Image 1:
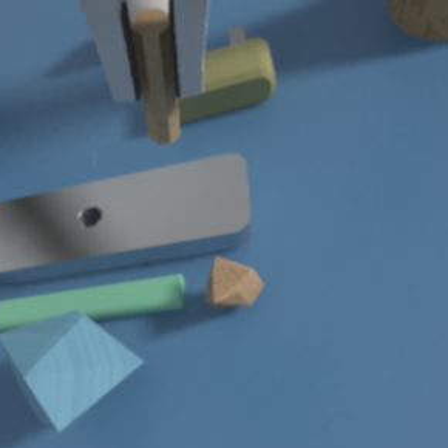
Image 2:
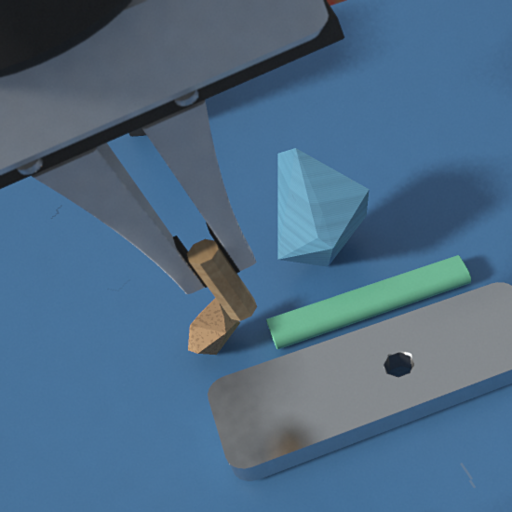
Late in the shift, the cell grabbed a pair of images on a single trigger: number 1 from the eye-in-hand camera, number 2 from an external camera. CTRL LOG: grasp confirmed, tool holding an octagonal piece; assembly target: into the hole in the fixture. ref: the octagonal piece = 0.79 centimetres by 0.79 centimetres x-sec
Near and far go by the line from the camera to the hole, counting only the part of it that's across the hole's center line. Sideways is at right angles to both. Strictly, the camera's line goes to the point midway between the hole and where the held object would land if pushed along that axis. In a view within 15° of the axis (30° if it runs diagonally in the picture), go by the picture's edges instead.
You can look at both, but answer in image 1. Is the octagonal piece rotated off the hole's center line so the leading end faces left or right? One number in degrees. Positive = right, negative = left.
-8
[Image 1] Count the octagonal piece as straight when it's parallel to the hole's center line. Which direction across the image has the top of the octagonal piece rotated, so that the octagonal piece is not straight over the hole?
Right
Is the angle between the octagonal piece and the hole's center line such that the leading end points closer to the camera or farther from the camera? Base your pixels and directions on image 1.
Farther
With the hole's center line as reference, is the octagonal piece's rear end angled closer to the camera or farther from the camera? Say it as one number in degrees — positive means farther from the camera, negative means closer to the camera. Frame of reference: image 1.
-5
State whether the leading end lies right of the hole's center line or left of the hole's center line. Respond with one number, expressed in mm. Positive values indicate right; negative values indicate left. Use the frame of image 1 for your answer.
+31.8
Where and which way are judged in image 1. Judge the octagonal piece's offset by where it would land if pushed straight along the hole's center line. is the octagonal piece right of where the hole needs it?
yes
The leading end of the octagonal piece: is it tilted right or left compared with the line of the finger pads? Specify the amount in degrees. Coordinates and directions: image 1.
0°
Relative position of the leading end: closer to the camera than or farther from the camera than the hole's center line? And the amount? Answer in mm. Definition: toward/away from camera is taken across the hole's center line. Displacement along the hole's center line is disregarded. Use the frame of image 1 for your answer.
25.6 mm closer
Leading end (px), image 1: (164, 132)
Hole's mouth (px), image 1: (90, 216)
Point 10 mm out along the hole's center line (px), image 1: (77, 196)
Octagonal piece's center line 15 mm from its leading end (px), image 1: (156, 72)
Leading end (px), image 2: (242, 308)
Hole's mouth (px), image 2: (398, 363)
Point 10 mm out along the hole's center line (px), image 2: (395, 345)
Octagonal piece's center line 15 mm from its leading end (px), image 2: (219, 275)
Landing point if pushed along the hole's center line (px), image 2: (269, 378)
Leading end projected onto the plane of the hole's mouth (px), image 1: (192, 223)
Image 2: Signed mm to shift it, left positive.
-40.1 mm
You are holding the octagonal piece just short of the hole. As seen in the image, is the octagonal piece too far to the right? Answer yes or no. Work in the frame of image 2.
No
